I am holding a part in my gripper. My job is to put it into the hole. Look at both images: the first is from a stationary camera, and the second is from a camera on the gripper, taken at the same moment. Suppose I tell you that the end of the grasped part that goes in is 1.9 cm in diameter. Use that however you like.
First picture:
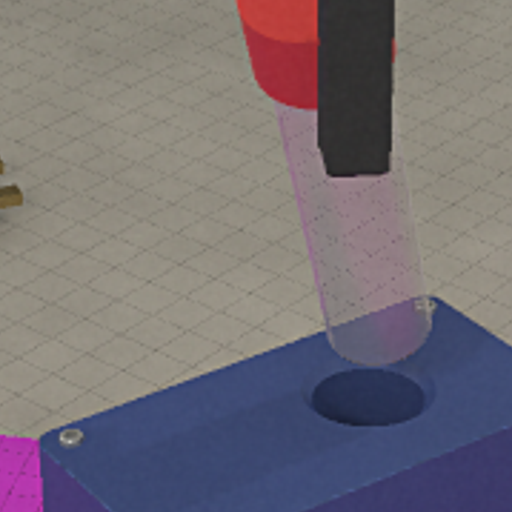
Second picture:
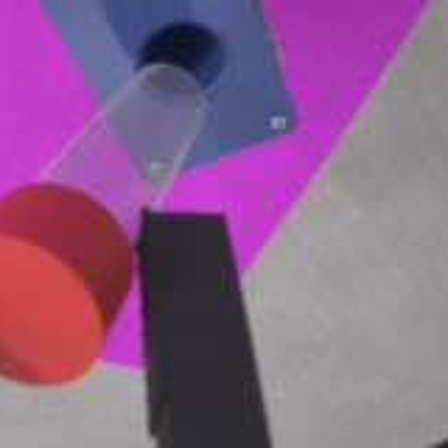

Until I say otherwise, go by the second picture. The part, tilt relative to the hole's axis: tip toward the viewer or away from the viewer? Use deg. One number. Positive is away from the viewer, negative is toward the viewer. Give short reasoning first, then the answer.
Tip at (166, 102)
50 mm back along its center line: (98, 196)
If it were straight, that would be at (192, 256)
The difference has a component of 61.9 px toward the viewer
At about 4.44 px/mm, that's 61.9 / 4.44 = 13.9 mm
Its back end leans asin(13.9 / 50) = 16° that way, so its tip points away from the viewer
So: 16

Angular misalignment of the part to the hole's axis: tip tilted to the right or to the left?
Right
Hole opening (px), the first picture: (368, 389)
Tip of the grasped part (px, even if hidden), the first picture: (379, 327)
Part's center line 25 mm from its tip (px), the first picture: (361, 237)
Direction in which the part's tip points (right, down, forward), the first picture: [0.16, 0.59, 0.80]
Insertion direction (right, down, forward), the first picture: [0.00, 0.84, 0.55]
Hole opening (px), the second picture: (184, 65)
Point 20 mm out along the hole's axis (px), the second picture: (195, 106)
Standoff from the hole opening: 17.3 mm
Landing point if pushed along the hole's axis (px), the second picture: (159, 66)
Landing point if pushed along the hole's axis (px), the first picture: (377, 407)
